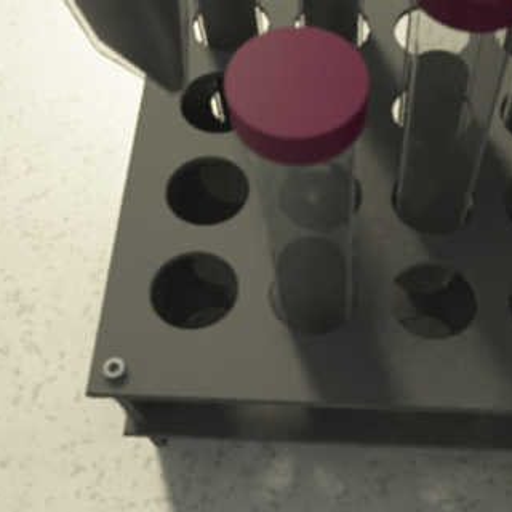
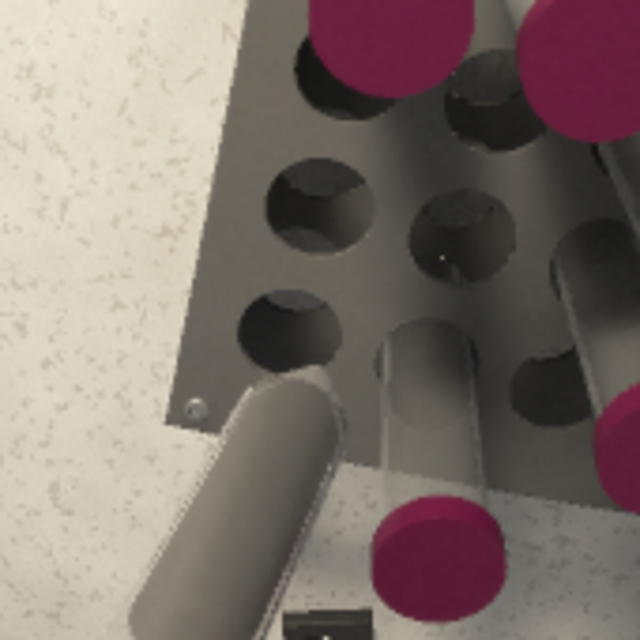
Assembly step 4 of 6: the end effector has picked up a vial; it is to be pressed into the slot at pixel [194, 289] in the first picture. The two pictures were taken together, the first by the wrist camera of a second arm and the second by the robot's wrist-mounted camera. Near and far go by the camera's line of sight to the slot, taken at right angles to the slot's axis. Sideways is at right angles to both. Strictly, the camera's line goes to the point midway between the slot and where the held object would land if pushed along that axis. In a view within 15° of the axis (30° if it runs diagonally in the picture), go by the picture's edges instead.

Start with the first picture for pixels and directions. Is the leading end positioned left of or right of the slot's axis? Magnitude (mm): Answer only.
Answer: 9.0 mm right

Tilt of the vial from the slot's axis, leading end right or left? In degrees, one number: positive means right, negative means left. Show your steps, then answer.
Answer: Leading end at [177, 88]
10 mm back along its center line: [151, 41]
If it were straight, that would be at [163, 39]
The difference has a component of 12.0 px left
At about 6.47 px/mm, that's 12.0 / 6.47 = 1.9 mm
Its rear end leans asin(1.9 / 10) = 11° that way, so its leading end points right
Answer: 11

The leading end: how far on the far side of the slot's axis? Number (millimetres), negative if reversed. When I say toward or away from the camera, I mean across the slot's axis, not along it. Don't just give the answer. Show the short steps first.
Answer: The first picture: leading end at [177, 88], slot at [194, 289]
The second picture: leading end at [316, 377], slot at [289, 336]
Let g be the gap along the axis, d the offset away from the first picture's camera, and s the offset to the right in the first picture
s ≈ 9.0 mm
In the first picture it looks 32.3 mm out along the axis: 0.52 g + 0.85 d - 0.05 s = 32.3
In the second picture it looks 5.5 mm out along the axis: 0.48 g - 0.84 d - 0.25 s = 5.5
Solving: g = 40.4 mm, d = 13.8 mm
Answer: 13.8

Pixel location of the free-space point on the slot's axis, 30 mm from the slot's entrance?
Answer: [160, 205]

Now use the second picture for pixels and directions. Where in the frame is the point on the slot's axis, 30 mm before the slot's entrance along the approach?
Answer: [278, 425]

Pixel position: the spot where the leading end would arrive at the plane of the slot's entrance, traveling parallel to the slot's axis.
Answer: [325, 259]

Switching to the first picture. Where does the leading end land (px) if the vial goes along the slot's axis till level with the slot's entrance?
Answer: [216, 225]

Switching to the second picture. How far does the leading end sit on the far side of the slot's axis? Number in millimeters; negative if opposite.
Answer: -15.9

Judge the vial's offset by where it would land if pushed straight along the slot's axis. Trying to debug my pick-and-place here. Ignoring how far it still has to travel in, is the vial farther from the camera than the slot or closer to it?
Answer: Closer
